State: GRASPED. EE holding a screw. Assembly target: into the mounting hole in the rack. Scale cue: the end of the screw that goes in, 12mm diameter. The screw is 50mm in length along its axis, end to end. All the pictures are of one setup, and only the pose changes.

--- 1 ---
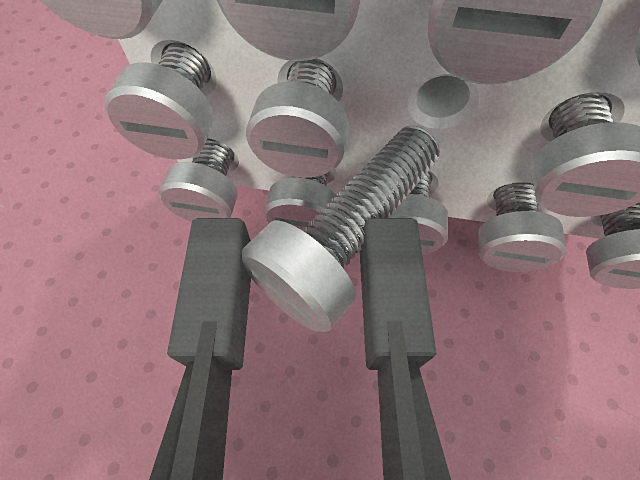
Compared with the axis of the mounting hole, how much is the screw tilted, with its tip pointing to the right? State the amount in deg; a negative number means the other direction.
29

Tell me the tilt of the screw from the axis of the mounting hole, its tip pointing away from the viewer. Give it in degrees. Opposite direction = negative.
8
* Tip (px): (418, 145)

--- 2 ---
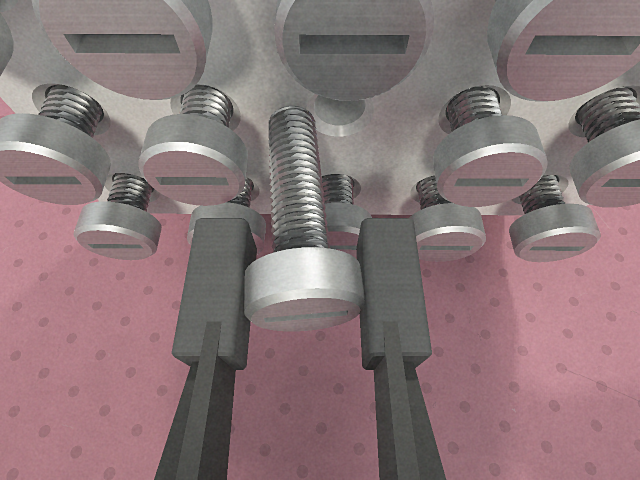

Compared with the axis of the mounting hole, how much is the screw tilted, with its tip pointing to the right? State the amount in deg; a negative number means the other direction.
-5

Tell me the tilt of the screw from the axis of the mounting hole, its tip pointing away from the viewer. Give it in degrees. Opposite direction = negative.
1
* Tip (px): (291, 122)

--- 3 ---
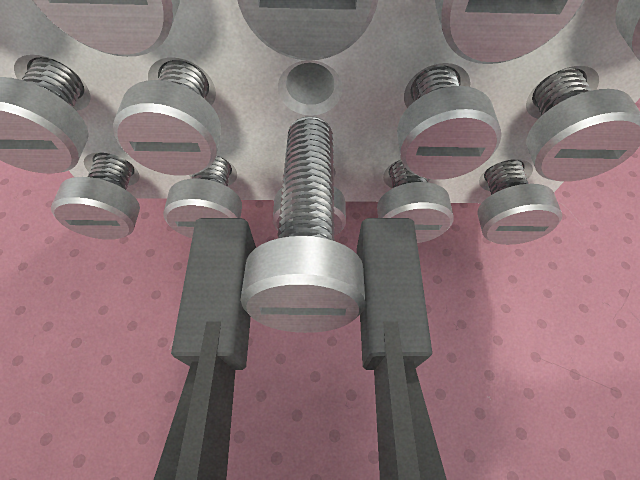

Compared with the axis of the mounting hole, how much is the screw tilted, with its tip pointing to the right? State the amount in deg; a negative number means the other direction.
1

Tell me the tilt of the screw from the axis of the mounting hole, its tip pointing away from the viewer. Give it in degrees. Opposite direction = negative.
5
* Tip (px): (310, 134)

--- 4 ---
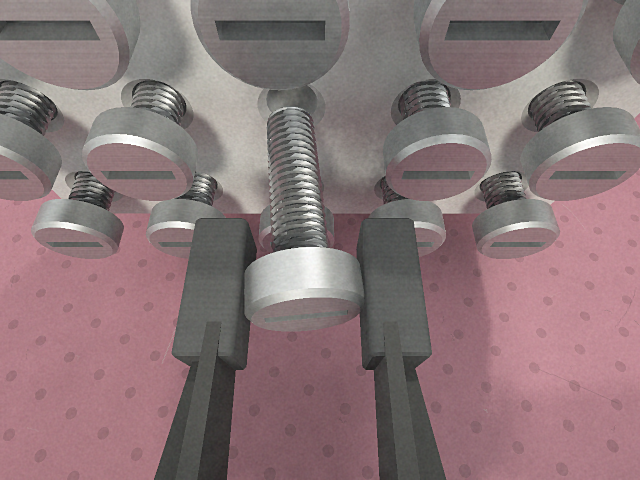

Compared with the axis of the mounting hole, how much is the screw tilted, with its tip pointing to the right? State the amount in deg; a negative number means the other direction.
-6
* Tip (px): (289, 123)

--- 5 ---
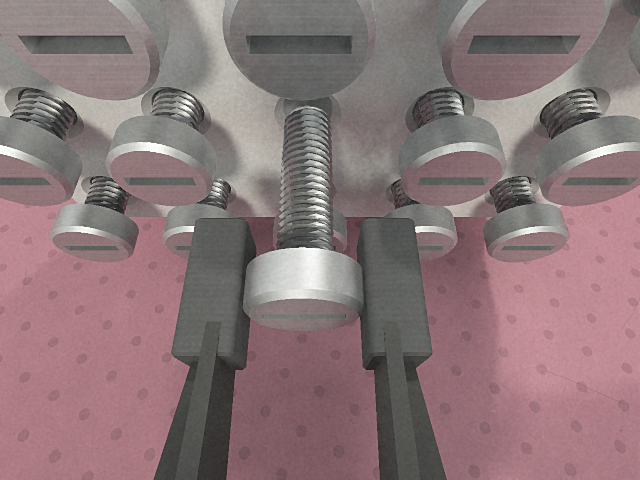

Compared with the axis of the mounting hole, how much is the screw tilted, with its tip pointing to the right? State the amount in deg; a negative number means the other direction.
0

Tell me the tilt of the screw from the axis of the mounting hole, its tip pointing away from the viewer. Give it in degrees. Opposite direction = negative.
0
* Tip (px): (307, 122)

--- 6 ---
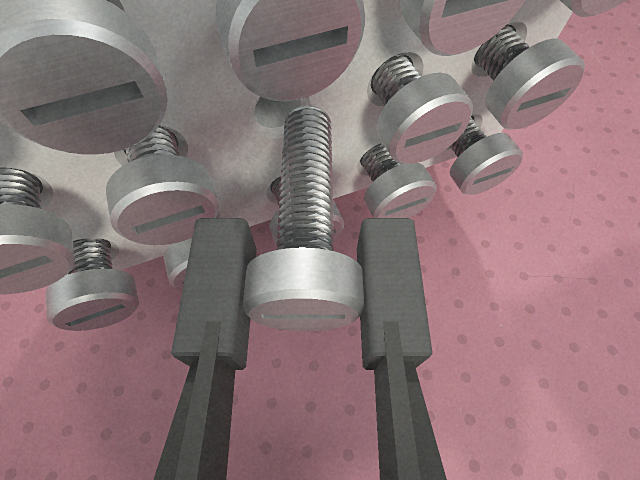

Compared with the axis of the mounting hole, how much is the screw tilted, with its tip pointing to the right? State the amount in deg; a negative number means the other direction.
20

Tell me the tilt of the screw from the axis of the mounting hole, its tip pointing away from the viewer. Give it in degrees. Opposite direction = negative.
7
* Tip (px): (307, 122)

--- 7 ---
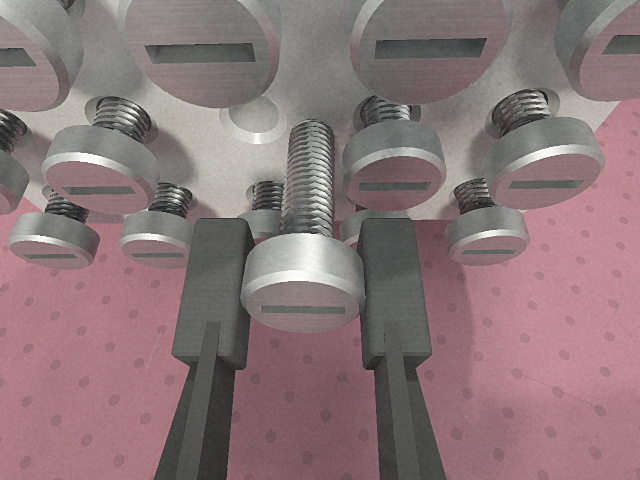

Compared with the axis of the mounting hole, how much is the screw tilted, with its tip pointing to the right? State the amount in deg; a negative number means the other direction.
2

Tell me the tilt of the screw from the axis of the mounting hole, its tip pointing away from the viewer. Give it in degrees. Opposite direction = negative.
9
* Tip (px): (311, 137)

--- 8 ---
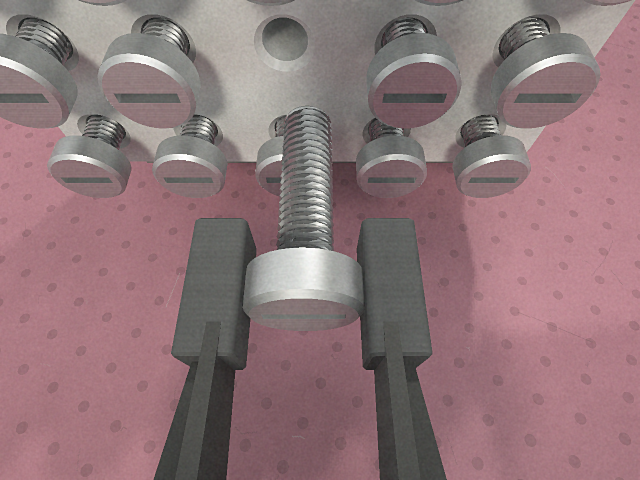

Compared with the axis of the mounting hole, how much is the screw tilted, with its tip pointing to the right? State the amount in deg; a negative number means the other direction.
0

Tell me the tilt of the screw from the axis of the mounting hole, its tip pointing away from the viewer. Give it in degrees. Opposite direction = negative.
0
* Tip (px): (307, 122)
